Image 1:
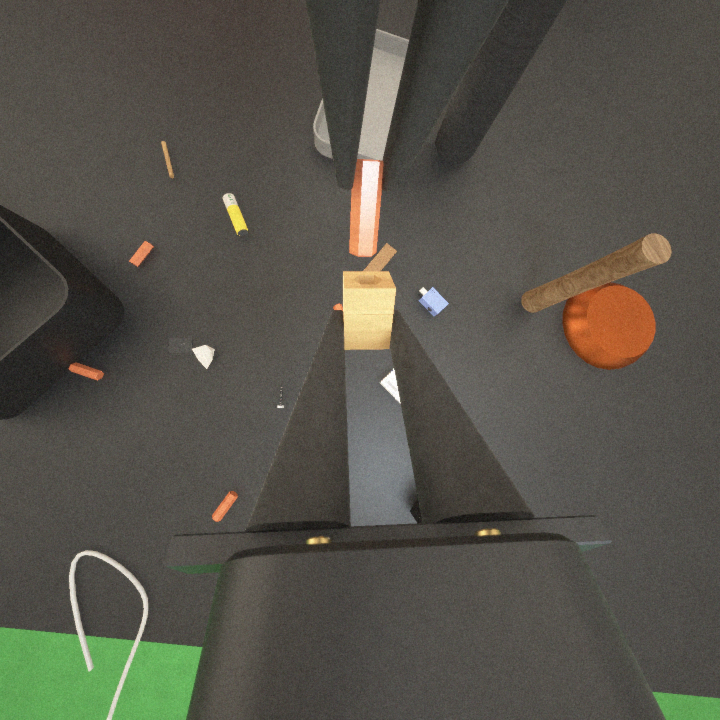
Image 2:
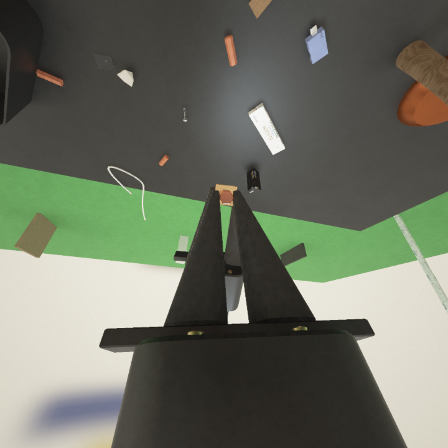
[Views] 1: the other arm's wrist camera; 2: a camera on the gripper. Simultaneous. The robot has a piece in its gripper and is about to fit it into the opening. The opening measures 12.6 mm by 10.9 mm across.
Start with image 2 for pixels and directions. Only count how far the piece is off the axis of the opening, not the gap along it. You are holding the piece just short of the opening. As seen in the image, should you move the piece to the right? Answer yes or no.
Yes

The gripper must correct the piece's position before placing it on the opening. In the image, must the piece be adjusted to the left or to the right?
To the right

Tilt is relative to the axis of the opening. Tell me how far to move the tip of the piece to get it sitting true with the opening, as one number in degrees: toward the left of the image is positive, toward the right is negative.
-2°

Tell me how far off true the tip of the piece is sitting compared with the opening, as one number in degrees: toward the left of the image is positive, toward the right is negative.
2°
